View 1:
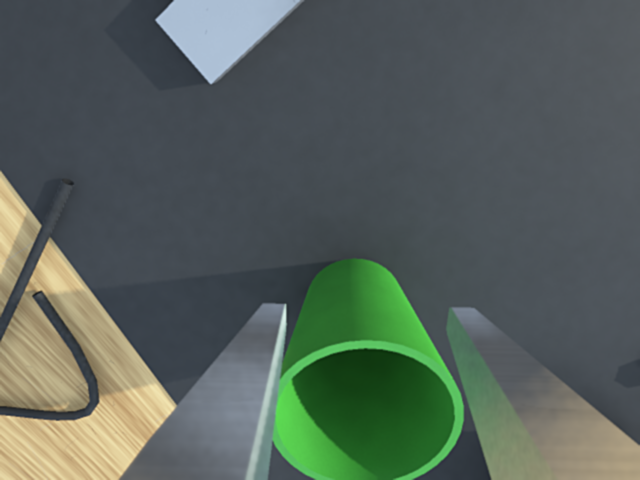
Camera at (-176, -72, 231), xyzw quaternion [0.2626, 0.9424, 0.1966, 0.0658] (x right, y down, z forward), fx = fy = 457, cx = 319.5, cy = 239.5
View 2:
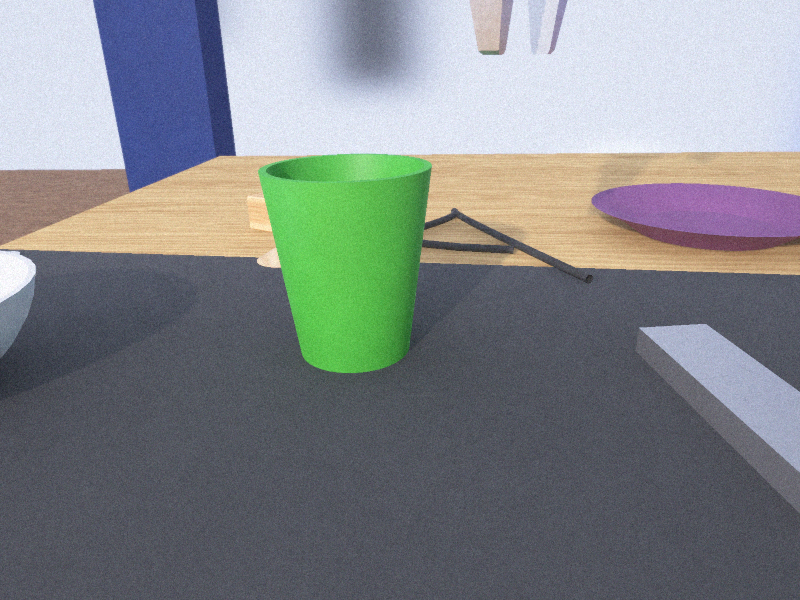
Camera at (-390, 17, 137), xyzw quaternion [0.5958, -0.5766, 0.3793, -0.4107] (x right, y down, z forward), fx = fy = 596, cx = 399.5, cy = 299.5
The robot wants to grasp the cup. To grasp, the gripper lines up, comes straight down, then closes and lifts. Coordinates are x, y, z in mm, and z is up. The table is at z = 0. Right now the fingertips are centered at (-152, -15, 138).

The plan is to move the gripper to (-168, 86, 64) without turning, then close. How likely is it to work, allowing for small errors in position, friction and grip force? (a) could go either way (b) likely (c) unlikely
c
